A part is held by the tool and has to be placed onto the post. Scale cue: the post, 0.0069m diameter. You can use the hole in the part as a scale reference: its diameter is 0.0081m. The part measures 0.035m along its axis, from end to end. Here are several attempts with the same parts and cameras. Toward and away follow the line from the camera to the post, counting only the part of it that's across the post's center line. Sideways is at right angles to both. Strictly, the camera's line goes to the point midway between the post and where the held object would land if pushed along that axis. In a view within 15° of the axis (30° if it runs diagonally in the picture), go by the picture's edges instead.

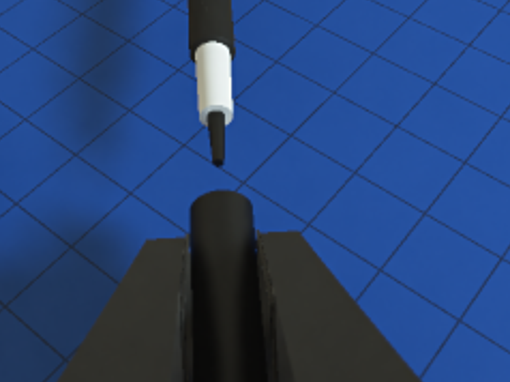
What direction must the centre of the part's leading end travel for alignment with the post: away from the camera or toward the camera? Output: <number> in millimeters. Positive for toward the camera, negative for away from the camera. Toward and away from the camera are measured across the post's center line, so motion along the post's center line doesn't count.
0.0
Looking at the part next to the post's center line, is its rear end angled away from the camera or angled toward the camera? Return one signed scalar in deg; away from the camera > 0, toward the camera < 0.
0
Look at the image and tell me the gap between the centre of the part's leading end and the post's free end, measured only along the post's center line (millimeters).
9.9 mm

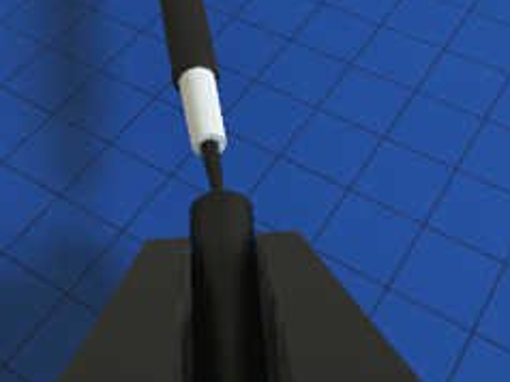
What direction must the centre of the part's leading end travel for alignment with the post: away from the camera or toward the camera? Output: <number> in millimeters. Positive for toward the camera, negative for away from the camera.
-0.1
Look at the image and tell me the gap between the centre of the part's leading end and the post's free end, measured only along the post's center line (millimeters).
3.1 mm

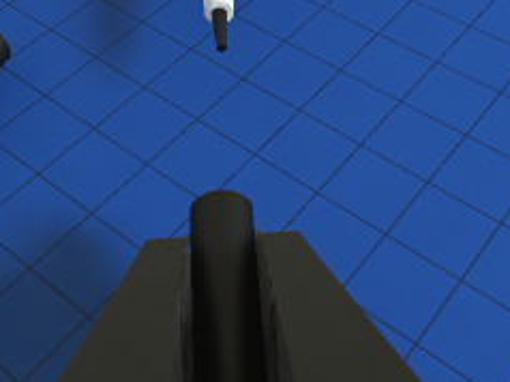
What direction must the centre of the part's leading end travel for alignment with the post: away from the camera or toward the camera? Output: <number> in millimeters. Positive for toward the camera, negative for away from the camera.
-2.3
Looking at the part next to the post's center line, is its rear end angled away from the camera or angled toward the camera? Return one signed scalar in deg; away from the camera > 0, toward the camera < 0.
0
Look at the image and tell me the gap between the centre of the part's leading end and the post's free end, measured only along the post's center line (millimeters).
41.9 mm

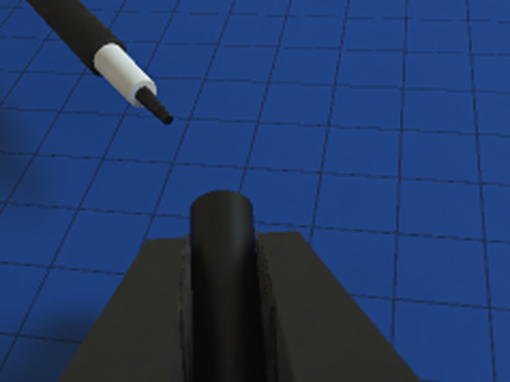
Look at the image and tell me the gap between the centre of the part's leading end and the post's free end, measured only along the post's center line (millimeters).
27.4 mm

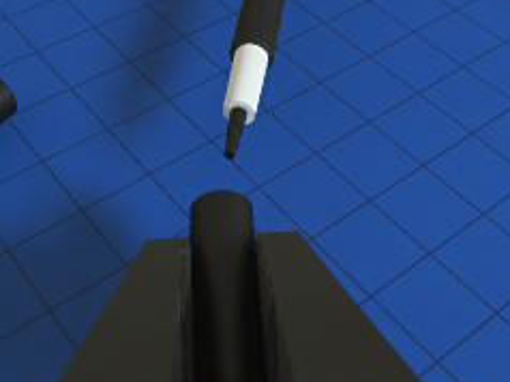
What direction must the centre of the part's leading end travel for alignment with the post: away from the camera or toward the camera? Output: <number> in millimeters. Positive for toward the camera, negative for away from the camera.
-1.8
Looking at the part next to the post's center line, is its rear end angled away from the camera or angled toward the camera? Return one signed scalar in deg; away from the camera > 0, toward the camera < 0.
+1
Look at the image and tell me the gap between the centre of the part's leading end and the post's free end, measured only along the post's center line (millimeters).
13.8 mm

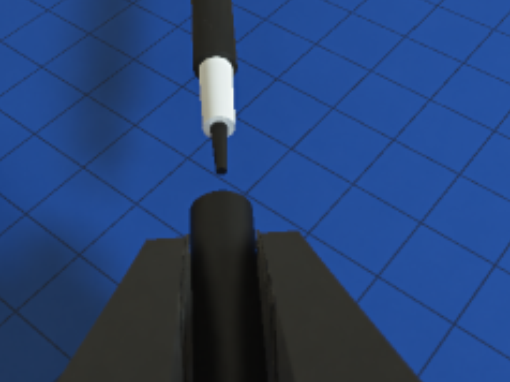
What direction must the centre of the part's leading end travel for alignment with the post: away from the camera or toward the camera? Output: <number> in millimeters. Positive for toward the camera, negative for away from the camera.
-5.4
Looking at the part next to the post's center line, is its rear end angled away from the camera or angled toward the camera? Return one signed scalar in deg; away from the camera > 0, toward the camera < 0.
0
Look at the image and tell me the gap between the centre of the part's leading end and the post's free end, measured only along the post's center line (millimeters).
13.3 mm

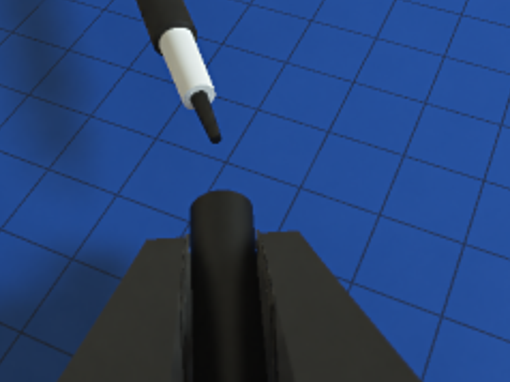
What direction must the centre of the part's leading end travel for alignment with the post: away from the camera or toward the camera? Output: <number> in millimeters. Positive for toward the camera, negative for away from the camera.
+2.6
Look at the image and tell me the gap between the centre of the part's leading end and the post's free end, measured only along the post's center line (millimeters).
12.1 mm
